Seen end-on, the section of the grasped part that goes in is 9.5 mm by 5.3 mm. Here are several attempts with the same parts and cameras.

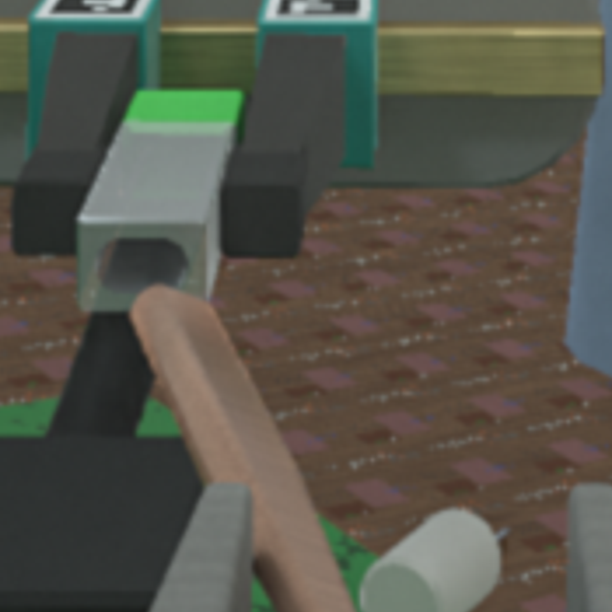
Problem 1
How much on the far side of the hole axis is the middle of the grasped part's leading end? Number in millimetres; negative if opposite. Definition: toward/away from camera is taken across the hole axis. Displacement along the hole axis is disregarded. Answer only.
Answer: -1.8
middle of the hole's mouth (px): (141, 265)

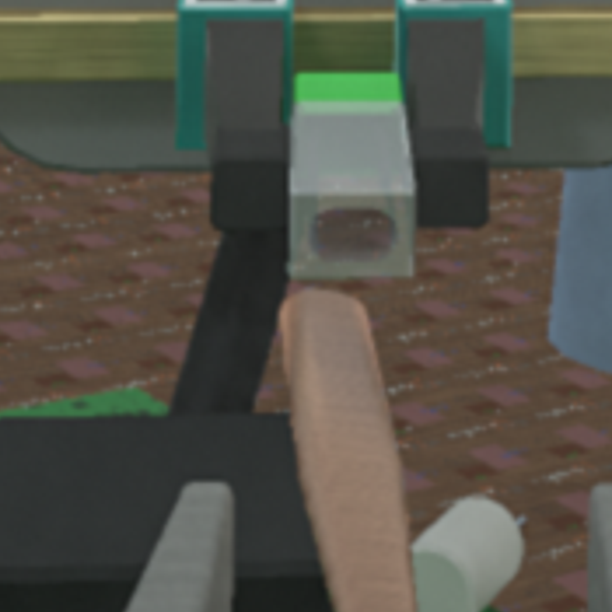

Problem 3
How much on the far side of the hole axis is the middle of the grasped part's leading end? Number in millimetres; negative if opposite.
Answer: 0.4
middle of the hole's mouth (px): (352, 235)

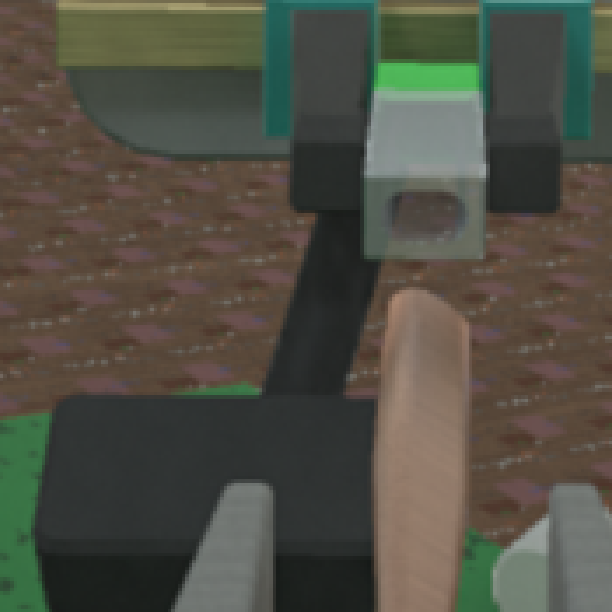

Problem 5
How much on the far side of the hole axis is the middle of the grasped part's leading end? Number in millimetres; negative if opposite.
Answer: 1.3
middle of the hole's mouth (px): (424, 217)

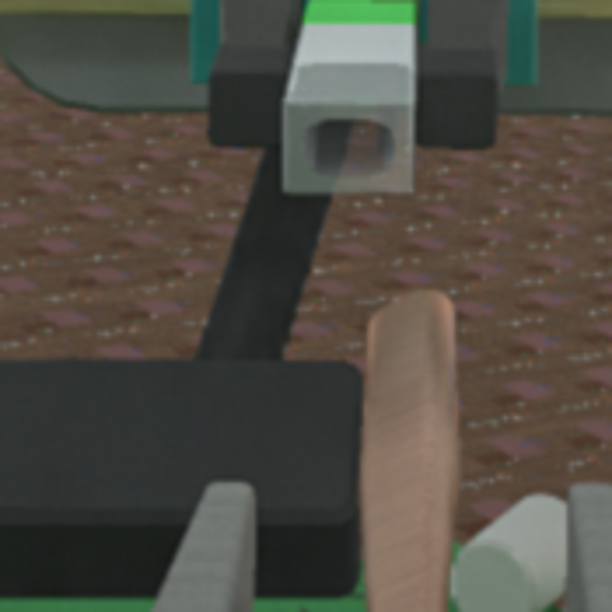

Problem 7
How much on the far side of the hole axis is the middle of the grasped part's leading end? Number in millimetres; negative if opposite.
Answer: 14.5
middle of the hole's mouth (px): (348, 147)

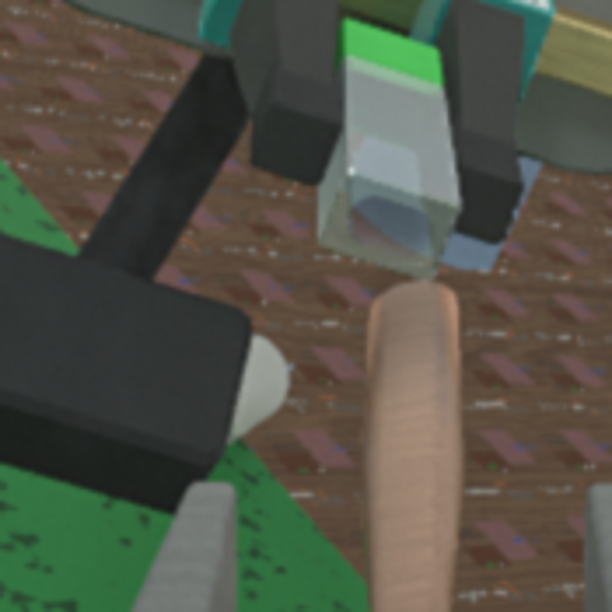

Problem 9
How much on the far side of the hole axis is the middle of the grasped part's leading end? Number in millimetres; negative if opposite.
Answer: -3.9
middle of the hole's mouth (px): (389, 226)

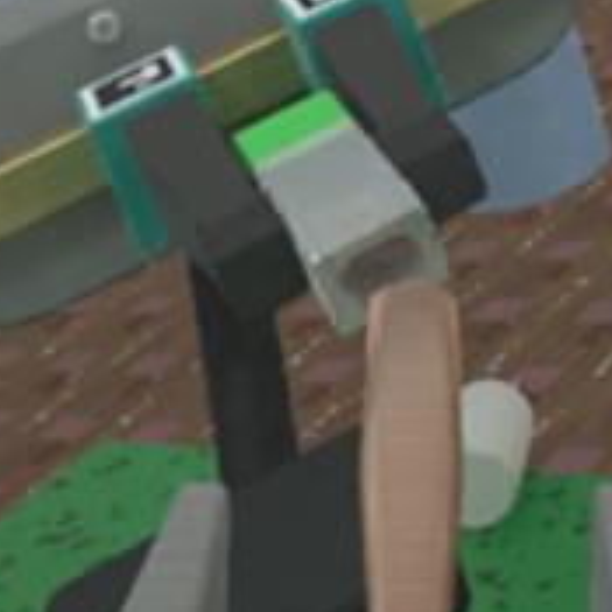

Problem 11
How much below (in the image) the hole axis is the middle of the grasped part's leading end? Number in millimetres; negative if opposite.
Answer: -3.9
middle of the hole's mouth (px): (383, 269)

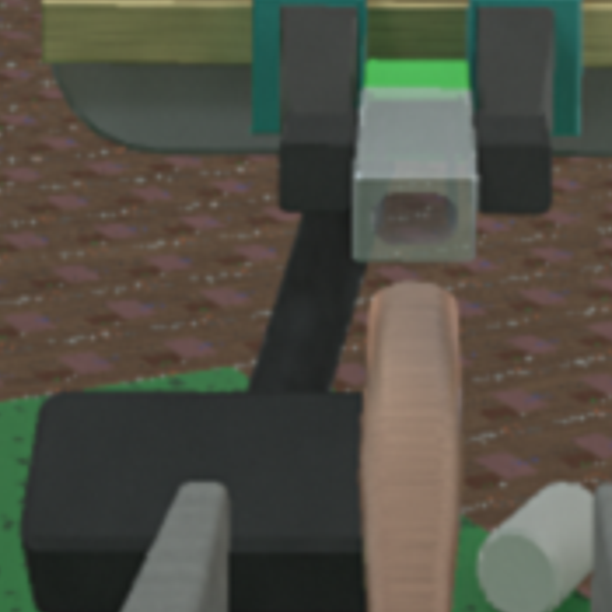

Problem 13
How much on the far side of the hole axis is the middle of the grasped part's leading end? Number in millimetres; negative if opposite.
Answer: 0.0
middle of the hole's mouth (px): (414, 218)

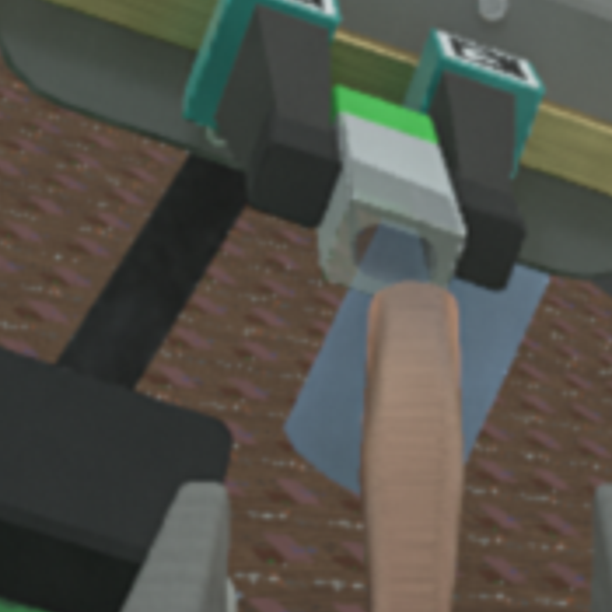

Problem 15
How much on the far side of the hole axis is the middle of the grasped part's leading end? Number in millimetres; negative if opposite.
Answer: -2.4
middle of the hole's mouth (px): (394, 256)
